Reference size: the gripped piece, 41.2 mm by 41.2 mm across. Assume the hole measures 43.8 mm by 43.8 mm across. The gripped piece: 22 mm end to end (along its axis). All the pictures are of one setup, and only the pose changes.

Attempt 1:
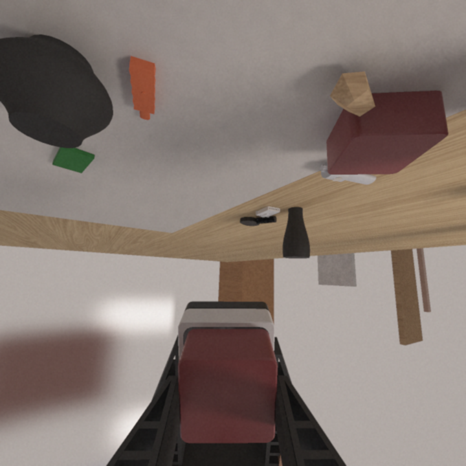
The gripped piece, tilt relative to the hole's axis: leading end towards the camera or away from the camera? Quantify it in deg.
0°
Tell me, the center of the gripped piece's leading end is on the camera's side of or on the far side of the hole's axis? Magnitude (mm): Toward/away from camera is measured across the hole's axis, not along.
camera's side, 0.7 mm
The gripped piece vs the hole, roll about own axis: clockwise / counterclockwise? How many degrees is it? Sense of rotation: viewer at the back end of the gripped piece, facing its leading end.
0°
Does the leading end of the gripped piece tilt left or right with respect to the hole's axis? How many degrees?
0°
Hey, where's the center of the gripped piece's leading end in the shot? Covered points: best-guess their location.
(228, 365)
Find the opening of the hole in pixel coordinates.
(226, 365)
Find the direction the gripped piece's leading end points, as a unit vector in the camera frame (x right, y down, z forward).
[-0.01, -0.15, 0.99]
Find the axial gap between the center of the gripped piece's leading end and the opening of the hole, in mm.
0.2 mm

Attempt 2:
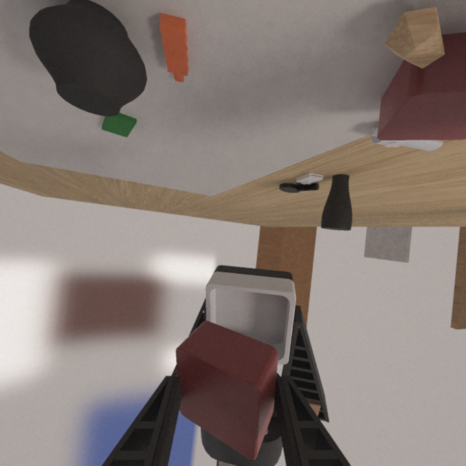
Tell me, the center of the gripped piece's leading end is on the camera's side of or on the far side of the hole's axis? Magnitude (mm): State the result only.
far side, 10.5 mm
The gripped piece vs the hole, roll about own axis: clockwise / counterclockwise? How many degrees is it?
counterclockwise, 1°
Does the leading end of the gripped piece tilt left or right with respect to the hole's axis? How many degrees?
right, 18°
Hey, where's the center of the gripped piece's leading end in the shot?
(237, 365)
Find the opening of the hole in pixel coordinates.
(247, 325)
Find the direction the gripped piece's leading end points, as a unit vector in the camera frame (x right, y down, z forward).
[0.48, -0.24, 0.84]
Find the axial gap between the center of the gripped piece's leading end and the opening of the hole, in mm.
18.0 mm

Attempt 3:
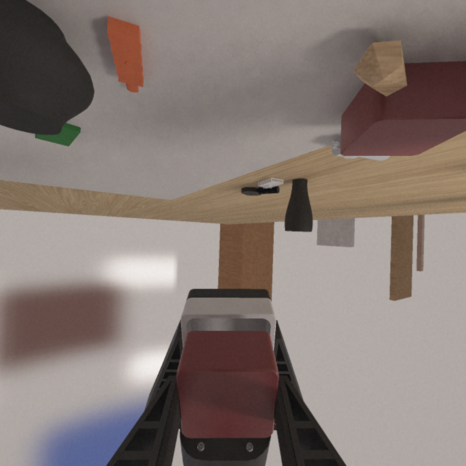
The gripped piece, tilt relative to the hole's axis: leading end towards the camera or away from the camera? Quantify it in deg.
0°
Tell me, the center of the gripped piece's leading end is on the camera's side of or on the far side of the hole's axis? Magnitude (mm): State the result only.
0.0 mm
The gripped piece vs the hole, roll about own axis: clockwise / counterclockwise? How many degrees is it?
0°
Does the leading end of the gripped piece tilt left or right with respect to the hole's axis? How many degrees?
0°
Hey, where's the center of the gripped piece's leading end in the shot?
(228, 362)
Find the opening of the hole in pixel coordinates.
(228, 351)
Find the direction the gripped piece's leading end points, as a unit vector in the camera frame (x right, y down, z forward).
[-0.01, -0.32, 0.95]
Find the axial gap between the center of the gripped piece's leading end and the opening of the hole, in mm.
6.7 mm

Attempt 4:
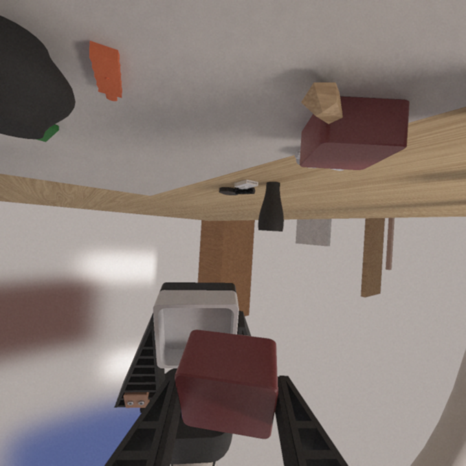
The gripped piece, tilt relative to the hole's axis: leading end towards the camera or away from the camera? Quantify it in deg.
towards, 8°
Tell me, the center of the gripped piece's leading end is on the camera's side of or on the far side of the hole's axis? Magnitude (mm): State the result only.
camera's side, 7.1 mm
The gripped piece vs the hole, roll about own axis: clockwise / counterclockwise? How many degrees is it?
counterclockwise, 3°
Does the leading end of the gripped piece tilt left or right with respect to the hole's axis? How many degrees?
right, 12°
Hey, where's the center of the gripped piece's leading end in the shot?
(232, 360)
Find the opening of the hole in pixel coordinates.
(196, 338)
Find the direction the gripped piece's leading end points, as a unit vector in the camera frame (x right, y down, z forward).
[0.14, -0.46, 0.88]
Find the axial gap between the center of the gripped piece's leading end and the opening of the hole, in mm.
22.7 mm

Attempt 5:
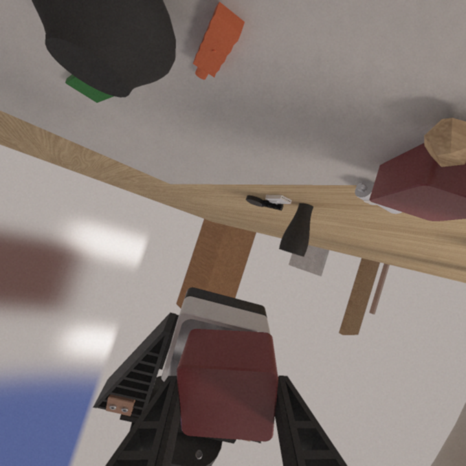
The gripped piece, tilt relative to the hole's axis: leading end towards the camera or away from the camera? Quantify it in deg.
away, 1°
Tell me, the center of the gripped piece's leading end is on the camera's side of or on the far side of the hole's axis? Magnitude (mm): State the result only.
camera's side, 2.5 mm
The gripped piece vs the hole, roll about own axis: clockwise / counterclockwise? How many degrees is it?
counterclockwise, 17°
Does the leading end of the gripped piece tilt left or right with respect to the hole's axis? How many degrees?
right, 4°
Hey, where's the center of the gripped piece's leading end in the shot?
(230, 362)
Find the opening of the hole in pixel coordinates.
(214, 359)
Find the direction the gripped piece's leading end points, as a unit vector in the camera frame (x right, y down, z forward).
[0.06, -0.30, 0.95]
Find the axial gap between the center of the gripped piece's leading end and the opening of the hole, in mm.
3.9 mm

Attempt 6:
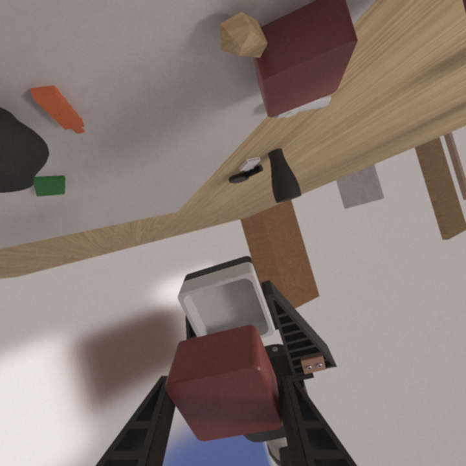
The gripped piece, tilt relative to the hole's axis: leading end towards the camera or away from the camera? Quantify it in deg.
towards, 2°
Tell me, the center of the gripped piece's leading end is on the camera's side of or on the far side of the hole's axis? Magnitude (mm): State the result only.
far side, 4.8 mm
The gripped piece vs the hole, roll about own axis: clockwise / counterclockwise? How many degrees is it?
0°
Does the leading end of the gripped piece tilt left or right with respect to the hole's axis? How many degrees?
right, 1°
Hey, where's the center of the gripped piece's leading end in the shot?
(228, 361)
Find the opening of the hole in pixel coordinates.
(227, 315)
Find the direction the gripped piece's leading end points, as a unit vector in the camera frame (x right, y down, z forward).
[0.03, -0.37, 0.93]
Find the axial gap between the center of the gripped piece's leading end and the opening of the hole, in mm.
29.0 mm

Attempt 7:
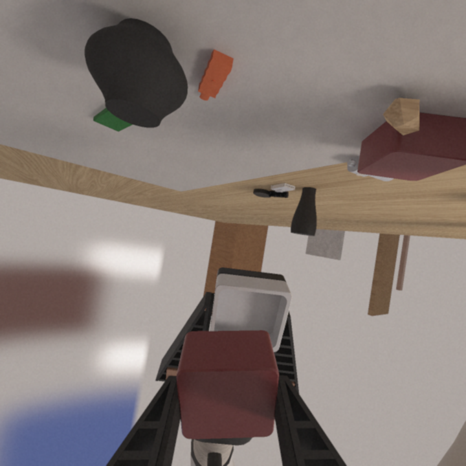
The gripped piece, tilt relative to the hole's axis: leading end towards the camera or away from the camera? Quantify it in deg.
0°
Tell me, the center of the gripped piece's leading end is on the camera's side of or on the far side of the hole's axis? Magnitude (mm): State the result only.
camera's side, 3.0 mm
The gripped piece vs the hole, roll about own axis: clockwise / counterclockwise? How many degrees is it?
counterclockwise, 7°
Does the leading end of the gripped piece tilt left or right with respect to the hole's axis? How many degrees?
left, 1°
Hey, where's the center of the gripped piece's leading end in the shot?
(227, 362)
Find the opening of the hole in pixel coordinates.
(248, 320)
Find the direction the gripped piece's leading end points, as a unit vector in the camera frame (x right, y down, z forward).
[-0.03, -0.32, 0.95]
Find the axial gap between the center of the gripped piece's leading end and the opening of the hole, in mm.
34.0 mm

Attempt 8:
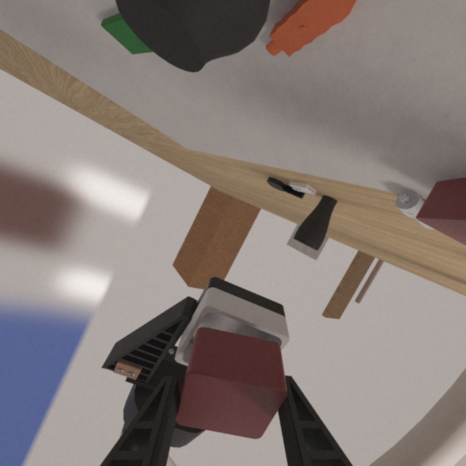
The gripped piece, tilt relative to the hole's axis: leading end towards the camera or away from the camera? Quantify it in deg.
0°
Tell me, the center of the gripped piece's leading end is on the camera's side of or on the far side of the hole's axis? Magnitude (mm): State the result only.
camera's side, 2.3 mm
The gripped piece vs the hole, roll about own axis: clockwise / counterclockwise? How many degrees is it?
counterclockwise, 12°
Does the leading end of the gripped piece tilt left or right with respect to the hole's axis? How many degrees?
0°
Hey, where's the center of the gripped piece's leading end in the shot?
(230, 360)
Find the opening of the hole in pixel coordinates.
(229, 350)
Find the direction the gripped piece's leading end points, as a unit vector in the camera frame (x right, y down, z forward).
[0.06, -0.44, 0.90]
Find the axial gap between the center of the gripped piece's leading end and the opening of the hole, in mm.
7.3 mm
